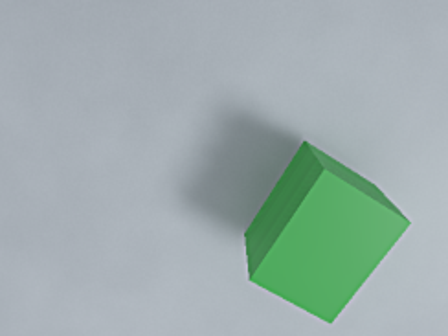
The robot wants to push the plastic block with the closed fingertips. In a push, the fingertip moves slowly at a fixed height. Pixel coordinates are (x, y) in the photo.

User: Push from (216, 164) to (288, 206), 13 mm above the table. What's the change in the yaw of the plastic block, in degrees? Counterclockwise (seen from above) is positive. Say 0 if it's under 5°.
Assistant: 0
